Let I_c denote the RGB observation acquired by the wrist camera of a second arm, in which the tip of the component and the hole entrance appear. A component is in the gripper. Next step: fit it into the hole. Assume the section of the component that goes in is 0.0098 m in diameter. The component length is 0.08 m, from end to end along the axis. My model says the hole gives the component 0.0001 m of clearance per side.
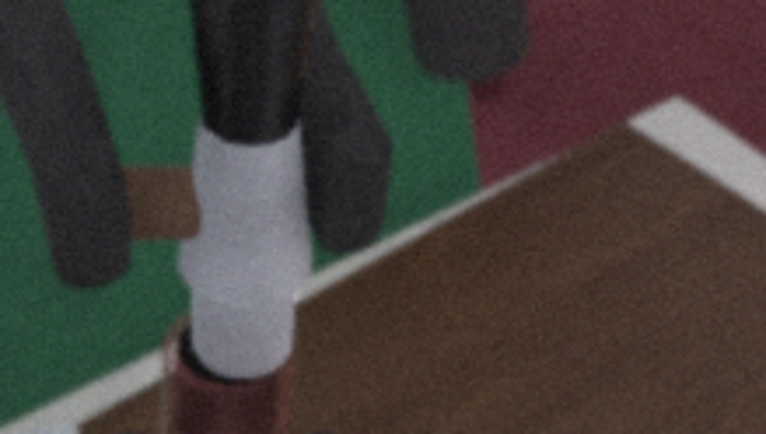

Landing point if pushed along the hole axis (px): (242, 346)
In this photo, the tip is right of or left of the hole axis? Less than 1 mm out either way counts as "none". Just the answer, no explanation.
Right
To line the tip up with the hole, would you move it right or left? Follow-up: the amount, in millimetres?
Left, 1.4 mm
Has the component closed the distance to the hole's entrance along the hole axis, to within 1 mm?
Yes
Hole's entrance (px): (227, 348)
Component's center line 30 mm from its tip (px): (250, 95)
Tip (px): (242, 344)
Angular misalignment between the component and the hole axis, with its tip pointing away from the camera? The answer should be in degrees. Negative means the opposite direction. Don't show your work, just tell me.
1.3
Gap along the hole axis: 0.3 mm
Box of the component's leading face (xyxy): [195, 312, 289, 378]
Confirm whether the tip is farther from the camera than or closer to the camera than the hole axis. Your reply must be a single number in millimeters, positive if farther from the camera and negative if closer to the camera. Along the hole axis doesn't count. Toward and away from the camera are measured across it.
0.4
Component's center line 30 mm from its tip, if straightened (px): (252, 91)
